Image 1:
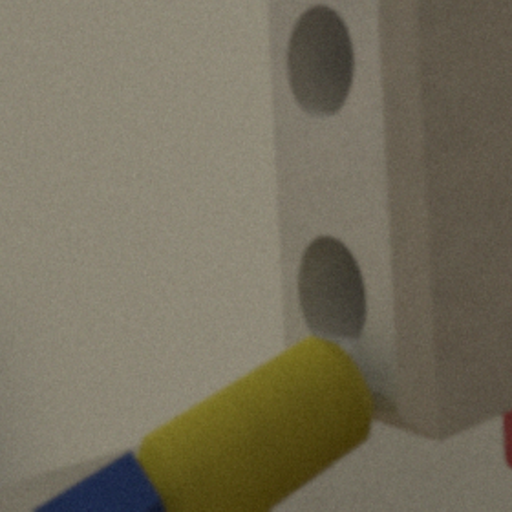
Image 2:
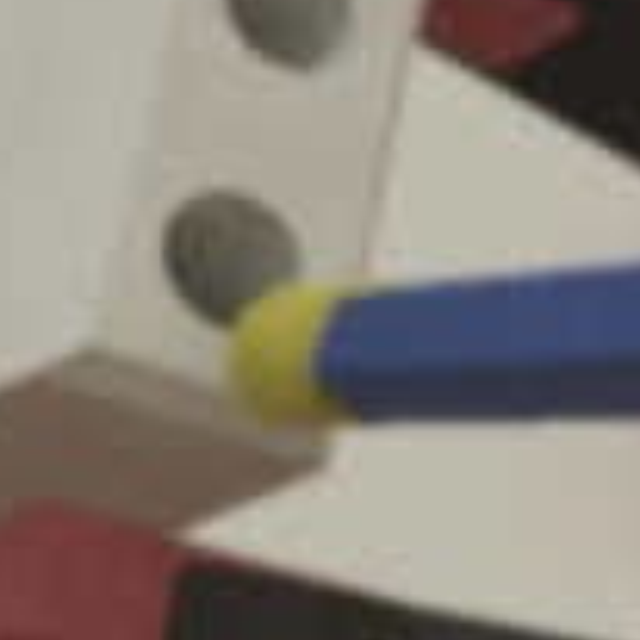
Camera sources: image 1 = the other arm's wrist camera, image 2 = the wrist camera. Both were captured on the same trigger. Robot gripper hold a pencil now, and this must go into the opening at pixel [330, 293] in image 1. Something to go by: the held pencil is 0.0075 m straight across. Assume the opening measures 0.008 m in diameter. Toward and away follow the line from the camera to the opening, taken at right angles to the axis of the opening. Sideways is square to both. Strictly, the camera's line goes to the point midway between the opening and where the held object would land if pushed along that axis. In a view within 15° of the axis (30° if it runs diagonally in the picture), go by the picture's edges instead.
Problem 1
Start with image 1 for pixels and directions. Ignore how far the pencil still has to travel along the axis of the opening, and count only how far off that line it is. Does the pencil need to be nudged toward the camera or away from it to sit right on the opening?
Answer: Away from it

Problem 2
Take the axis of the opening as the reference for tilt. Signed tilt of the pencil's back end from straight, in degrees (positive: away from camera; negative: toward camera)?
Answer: +15°

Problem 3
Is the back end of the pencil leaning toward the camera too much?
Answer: No

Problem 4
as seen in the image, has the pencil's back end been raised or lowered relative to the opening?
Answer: it's been lowered.

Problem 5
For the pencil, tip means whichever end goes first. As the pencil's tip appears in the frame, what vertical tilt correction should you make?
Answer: Tip tilted down

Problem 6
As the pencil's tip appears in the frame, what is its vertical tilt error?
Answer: Tip tilted up

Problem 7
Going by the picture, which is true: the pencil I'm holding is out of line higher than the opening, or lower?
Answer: lower

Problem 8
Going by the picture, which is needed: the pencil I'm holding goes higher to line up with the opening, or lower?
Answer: higher
